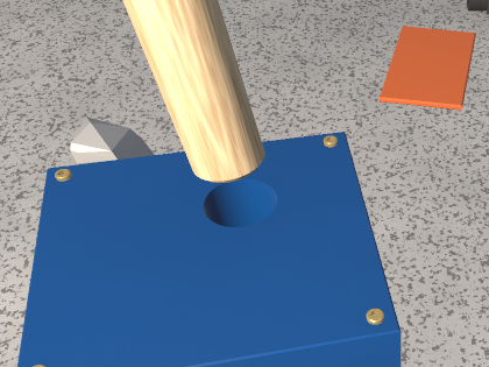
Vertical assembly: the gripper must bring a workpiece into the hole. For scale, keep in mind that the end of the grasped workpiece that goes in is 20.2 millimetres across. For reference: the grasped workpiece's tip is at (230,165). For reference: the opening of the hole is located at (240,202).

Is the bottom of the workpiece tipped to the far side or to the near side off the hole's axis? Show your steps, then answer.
Bottom at (230,165)
30 mm back along its center line: (192,58)
If it were straight, that would be at (204,63)
The difference has a component of 7.1 px to the far side
At about 2.19 px/mm, that's 7.1 / 2.19 = 3.2 mm
Its top leans asin(3.2 / 30) = 6° that way, so its bottom points to the near side
Answer: Near side
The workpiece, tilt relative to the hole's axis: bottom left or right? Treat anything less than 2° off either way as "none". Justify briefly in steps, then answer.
Bottom at (230,165)
30 mm back along its center line: (192,58)
If it were straight, that would be at (204,63)
The difference has a component of 10.8 px left
At about 4.24 px/mm, that's 10.8 / 4.24 = 2.5 mm
Its top leans asin(2.5 / 30) = 5° that way, so its bottom points right
Answer: Right
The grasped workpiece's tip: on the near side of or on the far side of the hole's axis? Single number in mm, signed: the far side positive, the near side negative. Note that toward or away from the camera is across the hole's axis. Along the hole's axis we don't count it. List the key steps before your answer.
Bottom at (230,165), hole at (240,202)
Gap along the axis ≈ 13.2 mm
Pushed straight in, it lands at (240,202)
Its miss has a component of 0.4 px to the far side
Scale that way ≈ 2.24 px/mm
Offset = 0.4 / 2.24 = 0.2 mm
Answer: 0.2
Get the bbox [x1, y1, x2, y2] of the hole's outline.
[203, 179, 277, 227]
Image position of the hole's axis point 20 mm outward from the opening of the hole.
(225,144)
